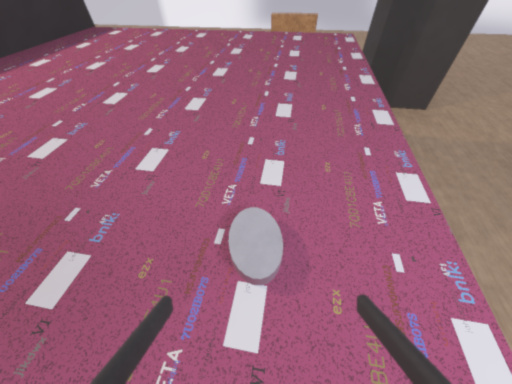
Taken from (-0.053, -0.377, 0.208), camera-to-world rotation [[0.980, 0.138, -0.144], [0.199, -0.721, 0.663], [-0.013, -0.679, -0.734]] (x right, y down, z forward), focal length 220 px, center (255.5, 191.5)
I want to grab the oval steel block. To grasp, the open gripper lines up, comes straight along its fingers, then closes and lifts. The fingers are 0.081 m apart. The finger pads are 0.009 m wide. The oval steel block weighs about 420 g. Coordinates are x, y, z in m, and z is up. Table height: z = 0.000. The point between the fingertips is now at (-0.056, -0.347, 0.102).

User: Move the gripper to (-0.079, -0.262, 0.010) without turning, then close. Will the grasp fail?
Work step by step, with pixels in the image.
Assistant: Open fingertips: (215, 239) and (294, 238)
Their height above the table: 0.010 m
Way in: clear.
The fingers overlap it by 0.014 m from their tips.
Width at the pads: 0.052 m
Once gripped, the pads press on it head-on.
Weight: about 420 g
Center of mass: (255, 242)
The pads can hold that.
Answer: No

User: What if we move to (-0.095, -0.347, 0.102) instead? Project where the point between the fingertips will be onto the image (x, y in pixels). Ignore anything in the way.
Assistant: (182, 285)

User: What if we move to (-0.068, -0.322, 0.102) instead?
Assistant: (250, 249)

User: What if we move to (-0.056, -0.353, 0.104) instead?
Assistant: (261, 316)

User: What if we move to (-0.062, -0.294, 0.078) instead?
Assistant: (268, 231)
